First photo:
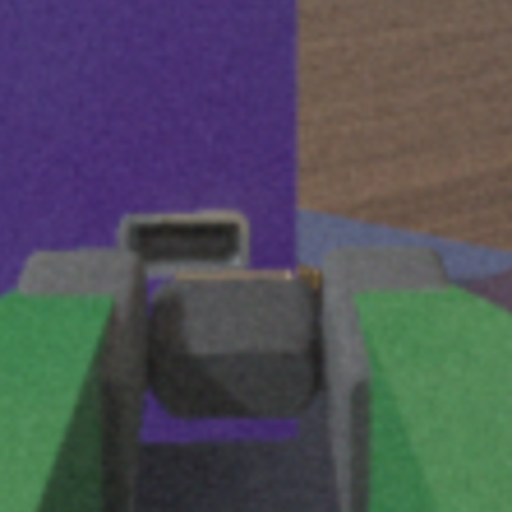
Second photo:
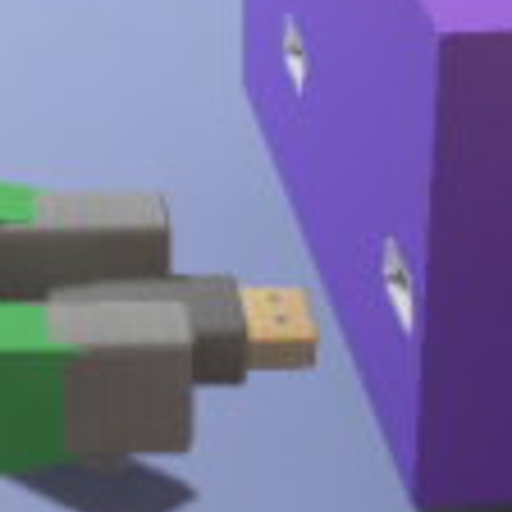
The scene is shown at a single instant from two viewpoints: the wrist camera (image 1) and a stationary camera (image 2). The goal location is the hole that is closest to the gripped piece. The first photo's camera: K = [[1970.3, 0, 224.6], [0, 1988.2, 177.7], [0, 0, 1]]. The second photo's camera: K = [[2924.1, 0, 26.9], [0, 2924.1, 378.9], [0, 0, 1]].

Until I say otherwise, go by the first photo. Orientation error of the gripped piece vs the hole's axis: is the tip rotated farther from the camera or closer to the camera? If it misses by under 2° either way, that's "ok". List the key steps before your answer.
If it were straight, the gripped piece would be seen about 17° from end-on
It's seen about 16° from end-on
Its tail end leans 17 - 16 = 1° closer to the camera, so its tip points farther from the camera
=> ok
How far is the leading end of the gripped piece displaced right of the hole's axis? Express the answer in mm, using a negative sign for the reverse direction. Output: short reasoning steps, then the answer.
Tip at (234, 293), hole at (184, 244)
Gap along the axis ≈ 10.0 mm
Pushed straight in, it lands at (229, 262)
Its miss has a component of 42.7 px right
Scale that way ≈ 10.38 px/mm
Offset = 42.7 / 10.38 = 4.1 mm
=> 4.1
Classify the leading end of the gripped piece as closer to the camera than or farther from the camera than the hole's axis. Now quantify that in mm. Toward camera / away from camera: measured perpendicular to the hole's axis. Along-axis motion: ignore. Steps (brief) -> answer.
The first photo: tip at (234, 293), hole at (184, 244)
The second photo: tip at (309, 327), hole at (398, 285)
Let g be the gap along the axis, d the offset away from the first photo's camera, and s the offset to the right in the first photo
s ≈ 4.1 mm
In the first photo it looks 4.8 mm out along the axis: 0.27 g + 0.96 d - 0.04 s = 4.8
In the second photo it looks 9.2 mm out along the axis: 0.98 g + 0.08 d - 0.19 s = 9.2
Solving: g = 10.0 mm, d = 2.4 mm
=> Farther, 2.4 mm
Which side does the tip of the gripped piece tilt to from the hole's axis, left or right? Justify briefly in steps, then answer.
Tip at (234, 293)
20 mm back along its center line: (234, 361)
If it were straight, that would be at (245, 365)
The difference has a component of 10.3 px left
At about 12.24 px/mm, that's 10.3 / 12.24 = 0.8 mm
Its tail end leans asin(0.8 / 20) = 2° that way, so its tip points right
=> Right
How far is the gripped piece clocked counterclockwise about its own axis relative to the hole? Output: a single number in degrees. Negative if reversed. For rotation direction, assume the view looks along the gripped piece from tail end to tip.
0
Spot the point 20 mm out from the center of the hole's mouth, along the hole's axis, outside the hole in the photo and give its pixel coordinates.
(189, 307)
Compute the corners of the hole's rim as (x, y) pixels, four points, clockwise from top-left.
(126, 222), (240, 220), (241, 265), (127, 268)
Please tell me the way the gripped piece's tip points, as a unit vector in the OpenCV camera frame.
[0.00, -0.22, 0.98]
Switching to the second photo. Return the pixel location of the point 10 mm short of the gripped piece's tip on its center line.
(210, 329)
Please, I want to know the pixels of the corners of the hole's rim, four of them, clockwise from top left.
(389, 242), (411, 290), (409, 330), (387, 280)
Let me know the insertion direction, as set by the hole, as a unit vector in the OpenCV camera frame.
[1.00, -0.06, 0.08]
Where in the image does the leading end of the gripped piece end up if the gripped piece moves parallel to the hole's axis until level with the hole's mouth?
(406, 321)
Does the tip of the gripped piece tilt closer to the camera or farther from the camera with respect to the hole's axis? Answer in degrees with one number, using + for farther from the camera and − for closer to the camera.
-2
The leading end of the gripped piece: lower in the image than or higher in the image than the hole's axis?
Lower
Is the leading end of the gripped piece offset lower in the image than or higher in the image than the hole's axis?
Lower
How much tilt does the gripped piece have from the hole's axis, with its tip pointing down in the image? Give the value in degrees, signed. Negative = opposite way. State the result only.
2
